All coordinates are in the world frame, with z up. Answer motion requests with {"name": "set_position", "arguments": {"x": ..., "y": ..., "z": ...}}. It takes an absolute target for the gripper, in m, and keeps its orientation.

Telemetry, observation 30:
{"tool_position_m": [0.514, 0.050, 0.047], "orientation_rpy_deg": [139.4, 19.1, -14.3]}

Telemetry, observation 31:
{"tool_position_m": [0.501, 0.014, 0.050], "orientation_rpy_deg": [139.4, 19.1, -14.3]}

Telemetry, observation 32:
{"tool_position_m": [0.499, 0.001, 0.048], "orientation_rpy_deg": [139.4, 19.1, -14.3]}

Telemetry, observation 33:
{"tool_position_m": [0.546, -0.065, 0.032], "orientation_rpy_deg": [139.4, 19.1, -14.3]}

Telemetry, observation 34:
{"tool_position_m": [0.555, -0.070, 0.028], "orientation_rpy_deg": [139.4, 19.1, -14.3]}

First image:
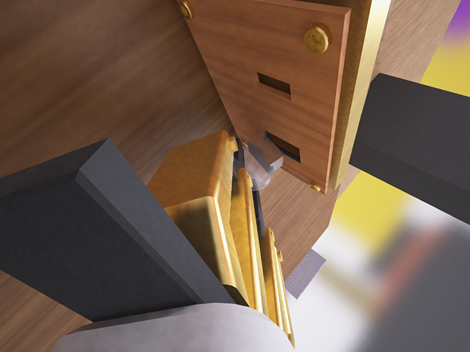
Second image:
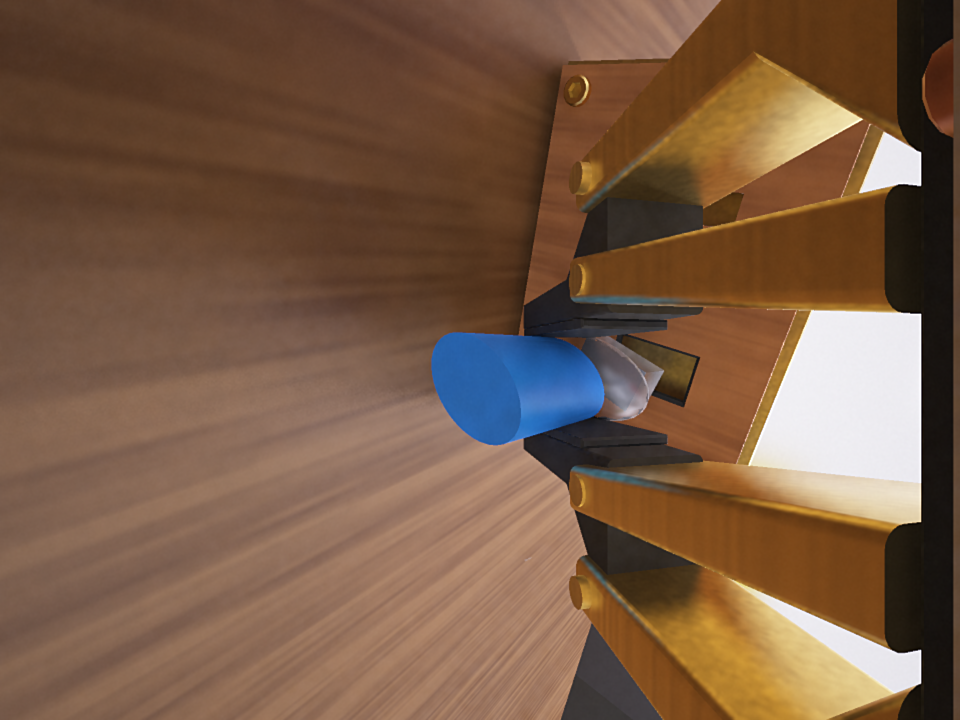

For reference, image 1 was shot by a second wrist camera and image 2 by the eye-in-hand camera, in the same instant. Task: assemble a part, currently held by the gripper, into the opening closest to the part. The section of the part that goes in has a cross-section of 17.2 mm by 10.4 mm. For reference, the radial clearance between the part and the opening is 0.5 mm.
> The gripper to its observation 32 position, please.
{"name": "set_position", "arguments": {"x": 0.499, "y": 0.001, "z": 0.048}}
